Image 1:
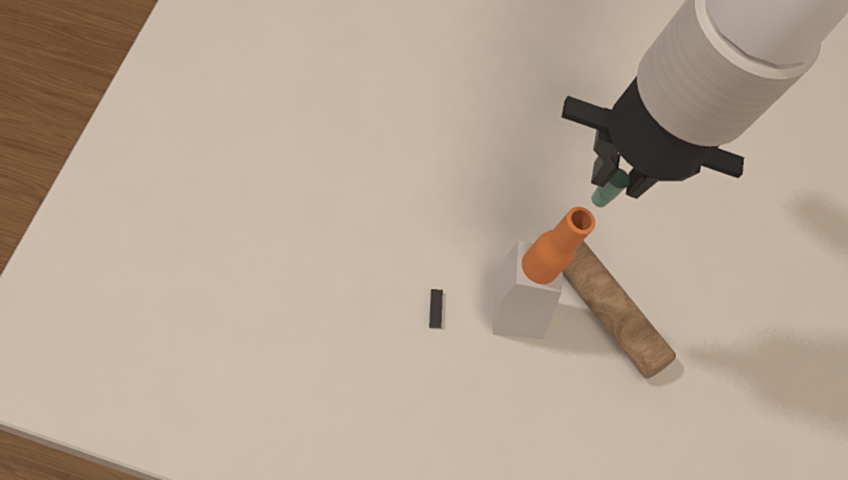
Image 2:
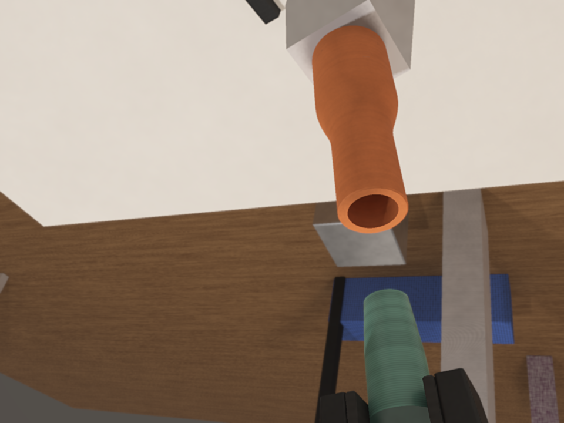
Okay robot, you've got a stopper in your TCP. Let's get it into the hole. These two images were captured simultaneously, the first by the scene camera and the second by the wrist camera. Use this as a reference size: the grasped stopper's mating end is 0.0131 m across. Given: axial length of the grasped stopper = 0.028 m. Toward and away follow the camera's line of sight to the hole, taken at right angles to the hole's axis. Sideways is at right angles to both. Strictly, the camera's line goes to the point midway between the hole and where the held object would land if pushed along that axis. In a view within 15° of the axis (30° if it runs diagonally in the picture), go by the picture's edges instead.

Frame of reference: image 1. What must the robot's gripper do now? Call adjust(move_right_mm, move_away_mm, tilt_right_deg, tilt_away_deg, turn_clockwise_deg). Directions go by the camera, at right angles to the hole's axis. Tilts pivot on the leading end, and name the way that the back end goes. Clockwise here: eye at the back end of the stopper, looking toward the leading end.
adjust(0.1, 0.2, 0, 0, 0)
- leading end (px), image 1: x=599, y=199
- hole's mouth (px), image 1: x=581, y=219
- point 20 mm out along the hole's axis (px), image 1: x=594, y=205
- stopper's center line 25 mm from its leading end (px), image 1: x=616, y=180
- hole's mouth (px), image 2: x=372, y=211
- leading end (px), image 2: x=386, y=301
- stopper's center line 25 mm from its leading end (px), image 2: x=402, y=406
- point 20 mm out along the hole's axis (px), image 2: x=382, y=272
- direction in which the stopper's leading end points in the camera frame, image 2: [0.00, -0.75, 0.66]
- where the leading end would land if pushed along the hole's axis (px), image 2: x=372, y=212
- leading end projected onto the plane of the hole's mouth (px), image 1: x=581, y=220
